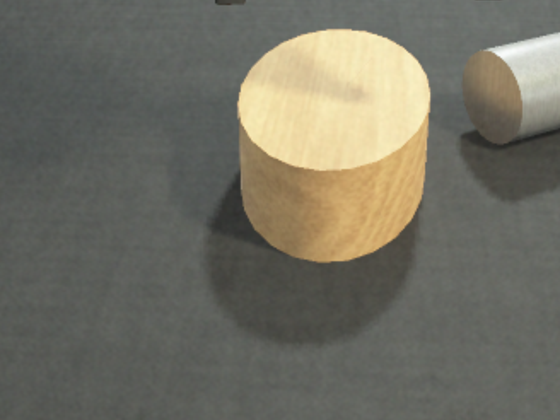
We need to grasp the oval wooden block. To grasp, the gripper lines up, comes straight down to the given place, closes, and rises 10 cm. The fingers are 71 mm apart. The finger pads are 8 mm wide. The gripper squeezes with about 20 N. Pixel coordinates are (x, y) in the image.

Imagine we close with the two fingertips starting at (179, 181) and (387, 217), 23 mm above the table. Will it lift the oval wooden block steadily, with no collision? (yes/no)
no
